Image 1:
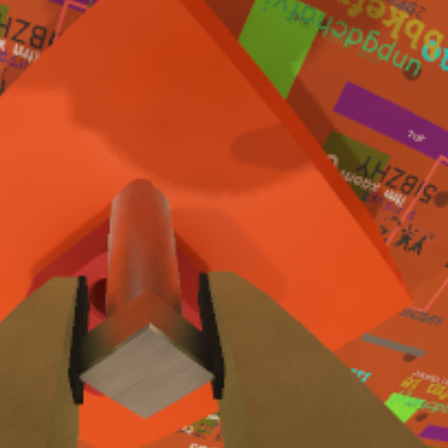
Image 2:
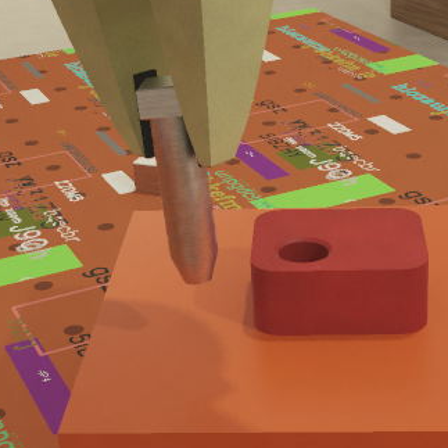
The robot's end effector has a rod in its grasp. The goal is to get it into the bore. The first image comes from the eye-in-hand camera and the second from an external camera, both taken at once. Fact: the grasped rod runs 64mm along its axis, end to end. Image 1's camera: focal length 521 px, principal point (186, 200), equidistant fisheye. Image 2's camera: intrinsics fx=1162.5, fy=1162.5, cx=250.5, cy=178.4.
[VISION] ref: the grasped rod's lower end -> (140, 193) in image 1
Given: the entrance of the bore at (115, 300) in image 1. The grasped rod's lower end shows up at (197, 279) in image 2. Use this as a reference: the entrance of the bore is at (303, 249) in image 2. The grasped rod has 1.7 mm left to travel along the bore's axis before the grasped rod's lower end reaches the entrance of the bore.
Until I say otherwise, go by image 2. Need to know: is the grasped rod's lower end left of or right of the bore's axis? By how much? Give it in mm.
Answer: left, 34.7 mm

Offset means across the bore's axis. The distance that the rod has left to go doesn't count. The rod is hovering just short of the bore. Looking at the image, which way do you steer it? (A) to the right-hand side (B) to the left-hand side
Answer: A

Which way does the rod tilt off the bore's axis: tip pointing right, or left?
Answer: right

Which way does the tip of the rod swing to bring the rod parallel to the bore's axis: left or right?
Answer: left

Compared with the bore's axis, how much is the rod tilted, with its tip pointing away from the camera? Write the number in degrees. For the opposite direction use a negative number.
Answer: -7

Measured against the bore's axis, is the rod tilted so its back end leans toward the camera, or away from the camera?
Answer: away

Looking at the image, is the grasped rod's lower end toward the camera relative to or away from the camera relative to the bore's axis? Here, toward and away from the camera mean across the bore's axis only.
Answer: toward

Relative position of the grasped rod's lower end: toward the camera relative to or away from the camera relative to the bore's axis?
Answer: toward
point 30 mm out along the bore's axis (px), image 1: (98, 369)
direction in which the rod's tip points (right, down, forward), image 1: [-0.09, -0.50, 0.86]
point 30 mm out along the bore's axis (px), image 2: (300, 166)
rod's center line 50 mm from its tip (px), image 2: (176, 126)
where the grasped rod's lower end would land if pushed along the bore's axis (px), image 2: (198, 284)
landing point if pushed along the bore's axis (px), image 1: (140, 190)

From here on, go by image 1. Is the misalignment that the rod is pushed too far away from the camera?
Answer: No
